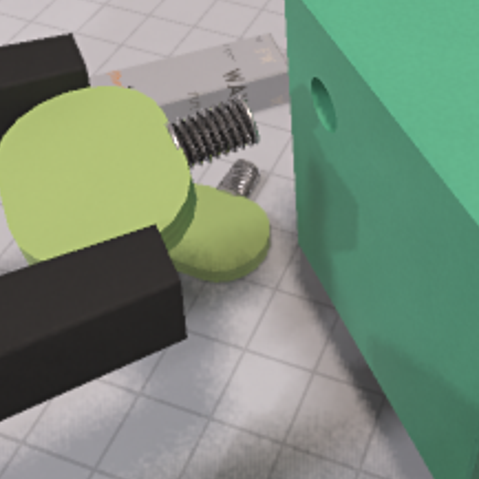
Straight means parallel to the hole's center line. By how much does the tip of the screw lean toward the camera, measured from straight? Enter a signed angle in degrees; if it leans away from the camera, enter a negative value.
3°

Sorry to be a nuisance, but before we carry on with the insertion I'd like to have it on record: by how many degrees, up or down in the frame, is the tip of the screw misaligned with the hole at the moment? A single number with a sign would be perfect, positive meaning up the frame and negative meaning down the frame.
+2°

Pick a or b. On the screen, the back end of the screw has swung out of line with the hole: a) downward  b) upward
a

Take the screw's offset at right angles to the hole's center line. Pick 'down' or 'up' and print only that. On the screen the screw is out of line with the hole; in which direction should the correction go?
down

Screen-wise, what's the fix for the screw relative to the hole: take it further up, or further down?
Take it further down on the screen.

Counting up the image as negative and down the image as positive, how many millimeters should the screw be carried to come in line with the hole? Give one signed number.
+1.7 mm
